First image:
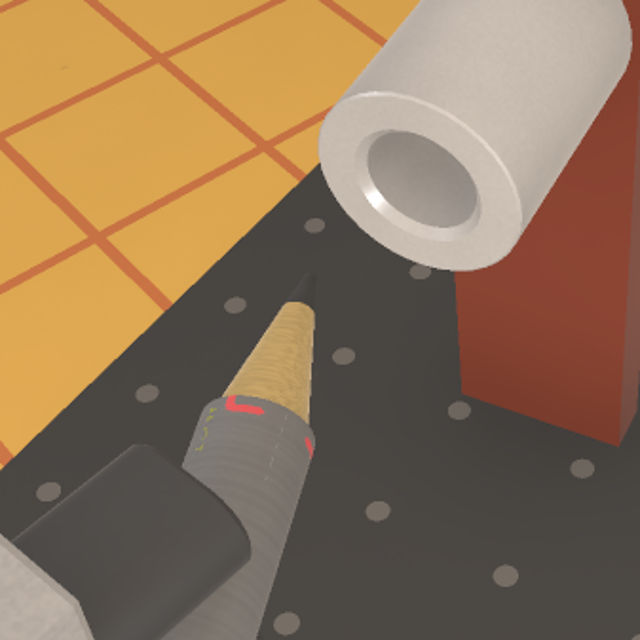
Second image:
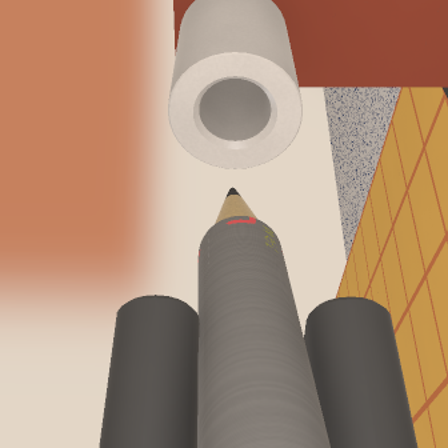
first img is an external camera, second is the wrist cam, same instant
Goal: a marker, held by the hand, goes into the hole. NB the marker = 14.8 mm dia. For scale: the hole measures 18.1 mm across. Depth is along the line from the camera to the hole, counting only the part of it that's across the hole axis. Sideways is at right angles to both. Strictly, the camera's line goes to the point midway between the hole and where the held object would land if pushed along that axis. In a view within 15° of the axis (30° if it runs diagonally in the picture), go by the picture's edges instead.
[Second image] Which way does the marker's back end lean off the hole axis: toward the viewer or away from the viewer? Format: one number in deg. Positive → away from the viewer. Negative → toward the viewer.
-15

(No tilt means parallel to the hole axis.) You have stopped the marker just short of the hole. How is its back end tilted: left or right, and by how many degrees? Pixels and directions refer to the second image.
Right, 3°

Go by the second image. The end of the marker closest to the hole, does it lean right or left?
It leans left.

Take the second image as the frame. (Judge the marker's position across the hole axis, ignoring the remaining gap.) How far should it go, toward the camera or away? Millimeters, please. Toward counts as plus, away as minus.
+4.8 mm
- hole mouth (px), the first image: (417, 186)
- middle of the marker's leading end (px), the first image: (310, 276)
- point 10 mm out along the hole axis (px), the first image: (385, 230)
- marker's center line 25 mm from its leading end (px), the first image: (261, 420)
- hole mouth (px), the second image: (235, 113)
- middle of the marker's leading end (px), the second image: (232, 190)
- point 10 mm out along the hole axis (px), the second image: (235, 137)
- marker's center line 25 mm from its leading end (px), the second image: (239, 251)
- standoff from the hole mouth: 23.0 mm
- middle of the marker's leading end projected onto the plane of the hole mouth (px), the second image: (231, 130)
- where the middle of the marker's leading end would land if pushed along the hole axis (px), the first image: (387, 173)
